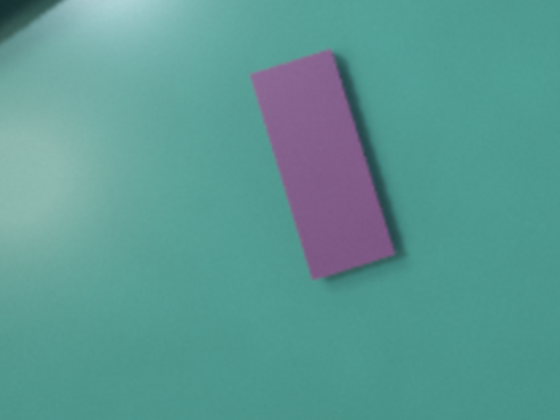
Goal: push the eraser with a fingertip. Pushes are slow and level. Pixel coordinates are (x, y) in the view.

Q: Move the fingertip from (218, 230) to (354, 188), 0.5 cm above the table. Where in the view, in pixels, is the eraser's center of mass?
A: (322, 162)

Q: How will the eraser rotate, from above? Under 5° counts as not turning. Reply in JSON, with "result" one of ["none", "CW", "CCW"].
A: {"result": "CCW"}
